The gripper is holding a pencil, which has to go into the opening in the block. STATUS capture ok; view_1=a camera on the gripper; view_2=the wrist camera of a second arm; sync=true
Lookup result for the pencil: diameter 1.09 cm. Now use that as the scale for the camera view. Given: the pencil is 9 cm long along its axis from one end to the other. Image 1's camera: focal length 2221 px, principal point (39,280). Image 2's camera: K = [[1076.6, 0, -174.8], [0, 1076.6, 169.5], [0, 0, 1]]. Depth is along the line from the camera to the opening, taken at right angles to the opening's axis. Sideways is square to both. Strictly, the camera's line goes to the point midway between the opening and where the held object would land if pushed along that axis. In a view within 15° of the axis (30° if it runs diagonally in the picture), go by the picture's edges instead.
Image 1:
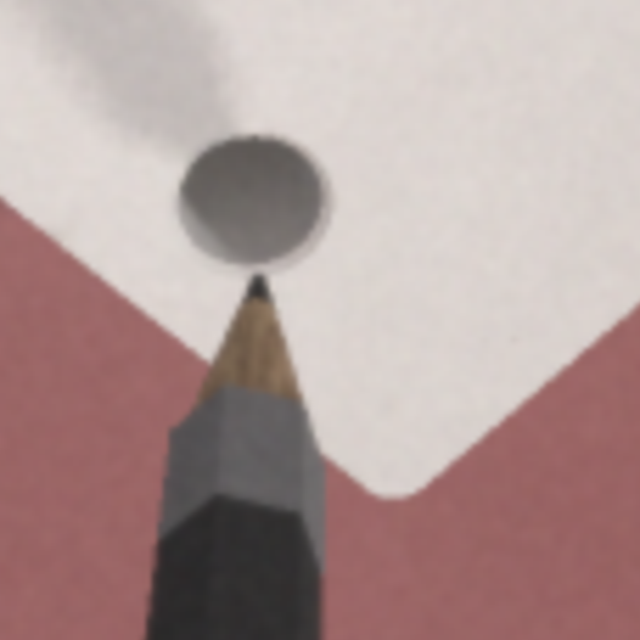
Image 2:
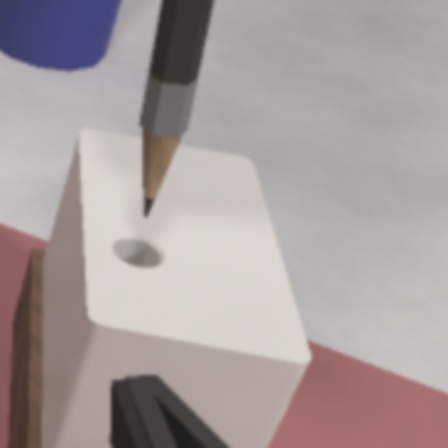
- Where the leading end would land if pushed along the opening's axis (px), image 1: (247,216)
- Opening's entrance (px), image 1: (250,206)
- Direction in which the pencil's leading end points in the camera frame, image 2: [-0.02, 0.88, 0.48]
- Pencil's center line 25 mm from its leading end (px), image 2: (164,121)
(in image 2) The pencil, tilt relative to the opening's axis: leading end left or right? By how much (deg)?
6 degrees right
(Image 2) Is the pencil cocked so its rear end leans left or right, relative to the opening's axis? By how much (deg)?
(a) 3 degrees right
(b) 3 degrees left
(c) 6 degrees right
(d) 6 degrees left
d
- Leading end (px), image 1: (258,278)
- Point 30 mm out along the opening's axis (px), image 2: (172,147)
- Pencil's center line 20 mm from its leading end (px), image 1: (249,420)
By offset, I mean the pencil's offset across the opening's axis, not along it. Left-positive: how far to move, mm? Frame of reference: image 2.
-0.7 mm
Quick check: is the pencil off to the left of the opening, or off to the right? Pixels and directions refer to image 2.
It's off to the left.
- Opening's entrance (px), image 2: (137,250)
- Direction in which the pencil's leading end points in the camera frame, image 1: [0.12, -0.49, 0.86]
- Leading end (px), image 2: (145,216)
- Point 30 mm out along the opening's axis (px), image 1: (288,402)
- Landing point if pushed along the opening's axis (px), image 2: (133,251)
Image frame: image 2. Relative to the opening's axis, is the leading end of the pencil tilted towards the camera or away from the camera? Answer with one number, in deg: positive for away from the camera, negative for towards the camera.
-3
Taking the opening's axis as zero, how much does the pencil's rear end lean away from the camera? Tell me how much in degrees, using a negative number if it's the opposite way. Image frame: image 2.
3
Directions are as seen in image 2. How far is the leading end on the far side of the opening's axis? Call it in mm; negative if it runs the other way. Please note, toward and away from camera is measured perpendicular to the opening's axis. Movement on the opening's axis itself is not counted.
-0.6
